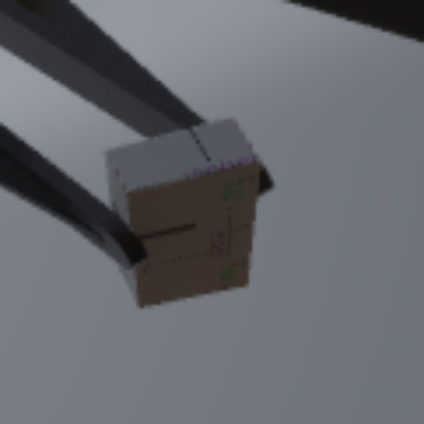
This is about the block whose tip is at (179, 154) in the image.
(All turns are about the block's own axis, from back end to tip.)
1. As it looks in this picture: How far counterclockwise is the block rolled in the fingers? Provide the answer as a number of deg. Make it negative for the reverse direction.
-18

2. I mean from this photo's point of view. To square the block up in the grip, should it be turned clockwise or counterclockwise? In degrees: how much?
18 degrees counterclockwise

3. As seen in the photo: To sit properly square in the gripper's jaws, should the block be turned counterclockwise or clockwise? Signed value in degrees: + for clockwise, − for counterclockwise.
-18

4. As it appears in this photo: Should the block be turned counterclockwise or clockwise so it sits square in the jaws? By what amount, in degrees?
18 degrees counterclockwise
